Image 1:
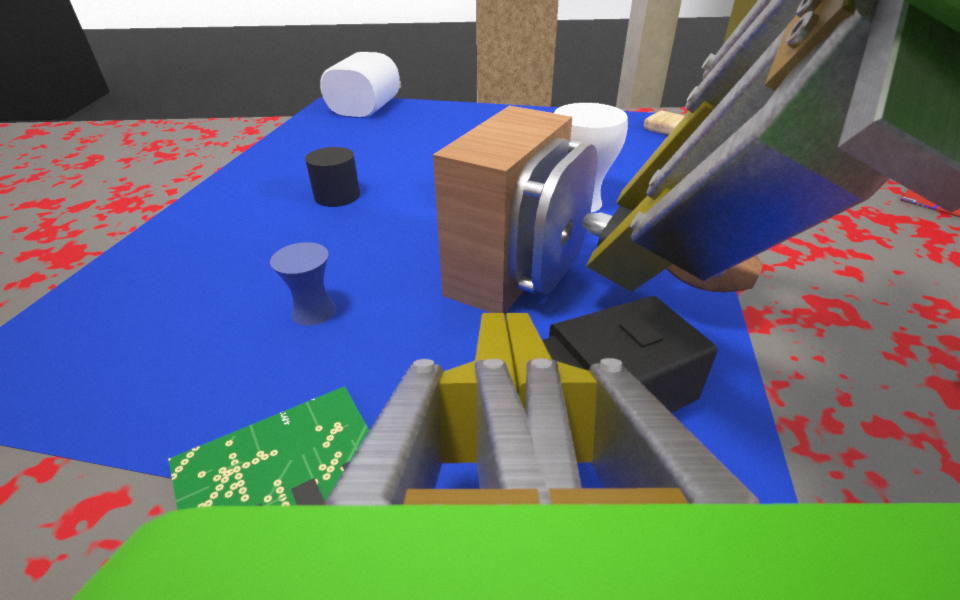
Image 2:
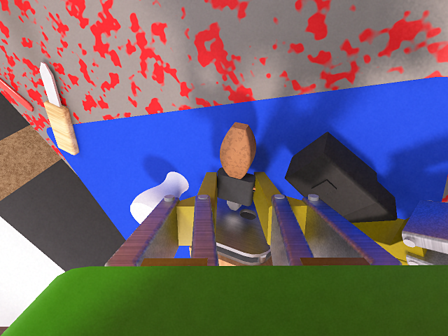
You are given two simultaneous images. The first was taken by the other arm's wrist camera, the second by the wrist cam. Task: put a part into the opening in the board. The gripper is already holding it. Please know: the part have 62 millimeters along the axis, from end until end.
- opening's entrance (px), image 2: [248, 214]
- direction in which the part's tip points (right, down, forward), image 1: [-0.87, -0.36, 0.34]
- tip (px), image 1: [584, 219]
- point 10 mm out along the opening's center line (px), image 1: [592, 239]
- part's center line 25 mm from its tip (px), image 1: [649, 240]
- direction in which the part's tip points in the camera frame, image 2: [-0.03, 0.80, 0.60]
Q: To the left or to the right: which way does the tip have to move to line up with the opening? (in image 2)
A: right
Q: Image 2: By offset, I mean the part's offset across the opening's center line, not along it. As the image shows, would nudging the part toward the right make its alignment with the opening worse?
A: No
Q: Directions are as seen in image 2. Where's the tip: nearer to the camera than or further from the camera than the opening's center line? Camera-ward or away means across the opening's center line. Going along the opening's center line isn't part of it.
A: further
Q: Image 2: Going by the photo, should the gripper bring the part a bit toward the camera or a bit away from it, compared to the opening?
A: A bit toward the camera, 1.6 mm.
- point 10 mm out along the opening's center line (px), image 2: [248, 204]
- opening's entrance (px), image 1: [567, 232]
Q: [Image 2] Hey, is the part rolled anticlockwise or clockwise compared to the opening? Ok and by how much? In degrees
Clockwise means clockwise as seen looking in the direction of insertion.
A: 2.1 degrees anticlockwise
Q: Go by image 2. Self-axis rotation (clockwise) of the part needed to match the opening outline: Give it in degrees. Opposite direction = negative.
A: 2.1
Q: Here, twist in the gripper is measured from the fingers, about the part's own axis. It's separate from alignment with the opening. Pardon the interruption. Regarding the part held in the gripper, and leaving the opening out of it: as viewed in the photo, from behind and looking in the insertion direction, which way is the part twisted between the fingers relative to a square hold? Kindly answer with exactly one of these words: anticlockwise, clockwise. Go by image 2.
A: clockwise
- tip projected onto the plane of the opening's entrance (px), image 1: [577, 217]
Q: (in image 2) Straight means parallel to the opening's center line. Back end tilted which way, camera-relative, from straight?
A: Away from the camera.
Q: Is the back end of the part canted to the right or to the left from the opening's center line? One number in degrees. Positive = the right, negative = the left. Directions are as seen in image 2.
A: 1.4
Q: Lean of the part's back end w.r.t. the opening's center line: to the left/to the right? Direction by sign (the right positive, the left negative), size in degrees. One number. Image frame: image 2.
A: 1.4
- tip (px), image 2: [233, 208]
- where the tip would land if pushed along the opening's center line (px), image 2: [233, 211]
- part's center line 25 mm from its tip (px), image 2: [235, 179]
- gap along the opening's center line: 3.0 mm
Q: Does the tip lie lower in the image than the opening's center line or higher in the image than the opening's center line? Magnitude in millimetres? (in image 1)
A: 6.3 mm higher
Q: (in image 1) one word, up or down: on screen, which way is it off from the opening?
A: up
